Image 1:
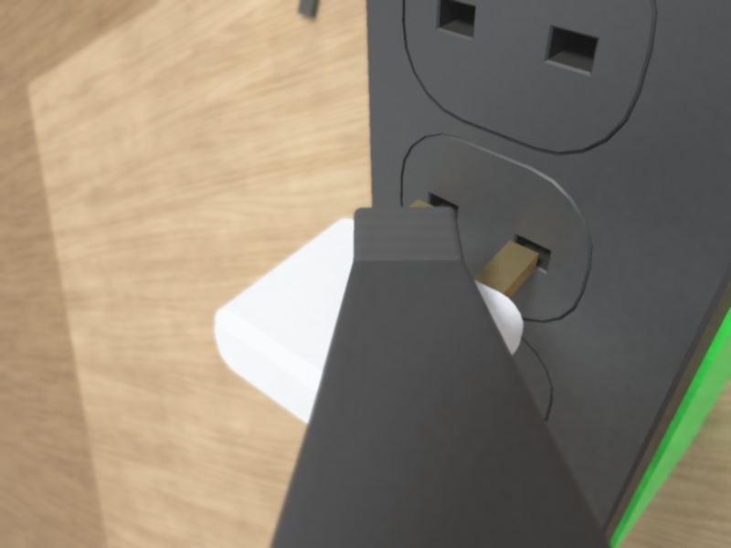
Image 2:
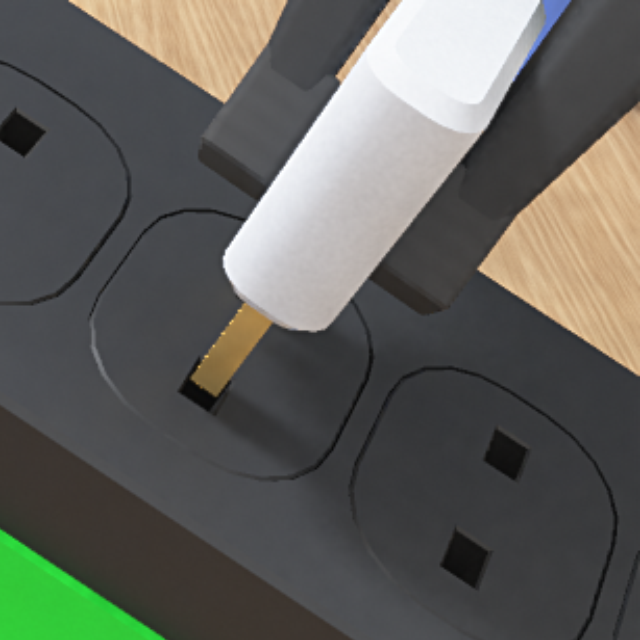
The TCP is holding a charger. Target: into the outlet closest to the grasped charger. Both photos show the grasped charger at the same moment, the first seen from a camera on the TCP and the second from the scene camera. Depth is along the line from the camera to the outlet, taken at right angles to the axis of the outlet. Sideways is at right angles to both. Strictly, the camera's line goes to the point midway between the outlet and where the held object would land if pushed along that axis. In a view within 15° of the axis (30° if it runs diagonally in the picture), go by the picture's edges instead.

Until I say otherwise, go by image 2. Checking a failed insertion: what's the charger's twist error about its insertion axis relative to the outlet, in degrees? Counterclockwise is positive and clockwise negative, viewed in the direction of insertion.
-2°
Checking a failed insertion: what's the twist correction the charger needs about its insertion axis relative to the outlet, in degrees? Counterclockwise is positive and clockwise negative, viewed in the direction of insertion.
2°
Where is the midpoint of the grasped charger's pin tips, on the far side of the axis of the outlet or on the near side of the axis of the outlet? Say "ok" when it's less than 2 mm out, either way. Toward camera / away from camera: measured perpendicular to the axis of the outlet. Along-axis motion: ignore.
ok
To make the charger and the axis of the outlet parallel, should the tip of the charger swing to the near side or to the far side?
far side
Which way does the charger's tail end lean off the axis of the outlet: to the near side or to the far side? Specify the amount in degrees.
5° to the far side
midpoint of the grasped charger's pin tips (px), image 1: [475, 231]
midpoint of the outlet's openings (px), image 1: [484, 230]
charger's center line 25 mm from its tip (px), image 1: [404, 299]
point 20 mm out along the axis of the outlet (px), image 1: [421, 279]
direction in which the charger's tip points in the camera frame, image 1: [0.62, -0.53, 0.57]
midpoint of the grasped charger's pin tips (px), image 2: [237, 336]
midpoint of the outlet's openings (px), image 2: [236, 337]
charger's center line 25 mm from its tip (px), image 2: [338, 200]
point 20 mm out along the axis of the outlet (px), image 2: [309, 239]
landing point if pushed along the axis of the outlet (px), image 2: [232, 342]
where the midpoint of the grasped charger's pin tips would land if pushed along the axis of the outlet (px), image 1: [479, 228]
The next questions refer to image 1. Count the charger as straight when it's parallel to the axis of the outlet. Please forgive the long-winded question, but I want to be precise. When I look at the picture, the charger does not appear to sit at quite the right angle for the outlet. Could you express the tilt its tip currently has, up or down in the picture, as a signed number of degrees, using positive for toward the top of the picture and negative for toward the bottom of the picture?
+5°
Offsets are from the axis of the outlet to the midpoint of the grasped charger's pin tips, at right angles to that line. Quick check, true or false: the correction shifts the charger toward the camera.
True
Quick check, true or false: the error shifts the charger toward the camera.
False
